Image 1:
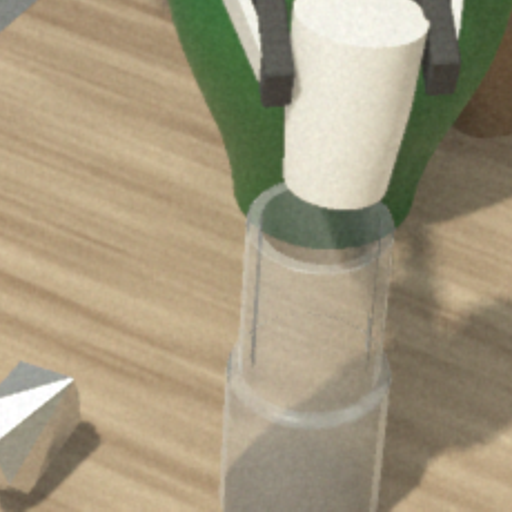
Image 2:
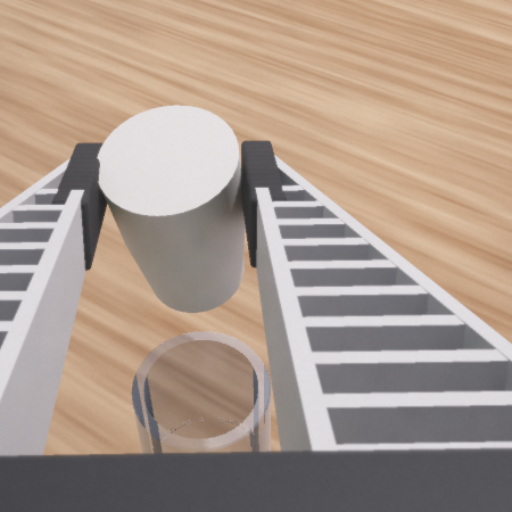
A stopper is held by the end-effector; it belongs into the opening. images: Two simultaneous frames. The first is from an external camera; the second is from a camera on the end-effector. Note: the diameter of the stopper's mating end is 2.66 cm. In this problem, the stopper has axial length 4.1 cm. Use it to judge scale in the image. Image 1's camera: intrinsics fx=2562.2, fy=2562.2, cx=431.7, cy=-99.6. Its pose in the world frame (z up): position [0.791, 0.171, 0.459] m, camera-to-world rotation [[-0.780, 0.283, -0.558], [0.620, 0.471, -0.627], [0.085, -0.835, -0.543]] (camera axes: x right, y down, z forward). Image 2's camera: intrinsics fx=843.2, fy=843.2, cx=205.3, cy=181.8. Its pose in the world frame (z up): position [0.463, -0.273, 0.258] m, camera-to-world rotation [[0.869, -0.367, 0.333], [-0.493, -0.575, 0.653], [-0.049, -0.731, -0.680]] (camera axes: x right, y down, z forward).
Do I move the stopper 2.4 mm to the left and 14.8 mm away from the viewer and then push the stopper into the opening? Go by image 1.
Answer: Not yet. Swing the stopper's top 4 degrees to the left and 8 degrees toward the viewer, pivoting on its tip. Then make that move, and push it straight in.
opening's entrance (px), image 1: [320, 223]
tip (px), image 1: [335, 181]
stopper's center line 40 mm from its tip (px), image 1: [360, 16]
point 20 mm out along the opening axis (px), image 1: [326, 153]
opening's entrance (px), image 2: [201, 387]
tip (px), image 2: [196, 271]
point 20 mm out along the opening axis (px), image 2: [196, 335]
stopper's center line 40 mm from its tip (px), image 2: [167, 159]
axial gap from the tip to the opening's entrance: 24.4 mm
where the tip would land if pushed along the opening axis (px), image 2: [202, 335]
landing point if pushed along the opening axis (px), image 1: [328, 268]
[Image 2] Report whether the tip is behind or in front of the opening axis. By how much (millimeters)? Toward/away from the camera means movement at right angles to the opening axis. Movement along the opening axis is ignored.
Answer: behind, 14.9 mm
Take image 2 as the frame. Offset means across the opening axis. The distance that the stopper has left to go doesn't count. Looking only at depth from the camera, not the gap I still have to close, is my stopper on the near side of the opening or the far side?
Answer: It's on the far side.
